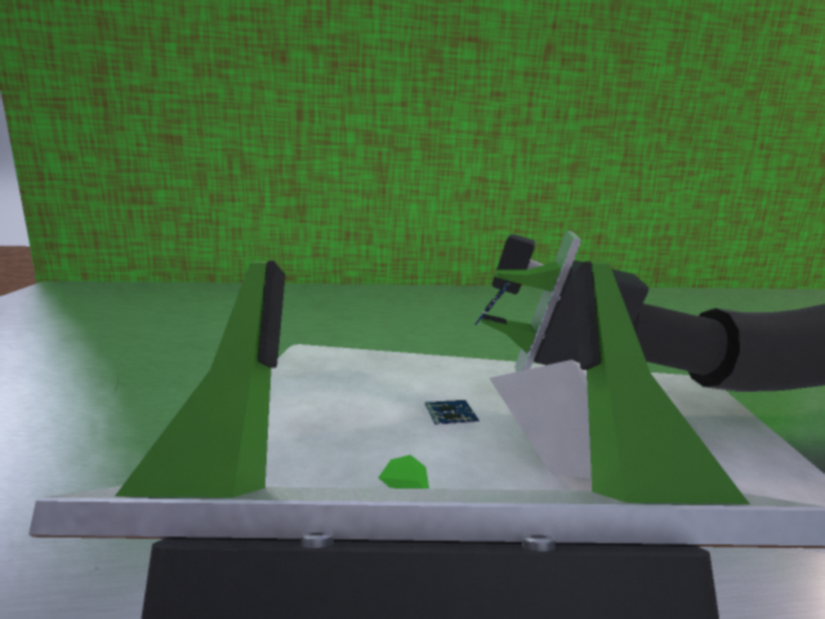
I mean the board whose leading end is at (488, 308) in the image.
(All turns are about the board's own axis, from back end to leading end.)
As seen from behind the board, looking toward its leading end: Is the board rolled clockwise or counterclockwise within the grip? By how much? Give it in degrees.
Counterclockwise, 19.4 degrees
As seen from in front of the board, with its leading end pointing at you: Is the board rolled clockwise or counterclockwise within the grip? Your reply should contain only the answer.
Clockwise
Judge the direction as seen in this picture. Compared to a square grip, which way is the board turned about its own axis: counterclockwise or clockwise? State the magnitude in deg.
Clockwise, 19.4 degrees
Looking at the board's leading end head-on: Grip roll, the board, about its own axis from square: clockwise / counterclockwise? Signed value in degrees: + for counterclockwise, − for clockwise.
-19.4
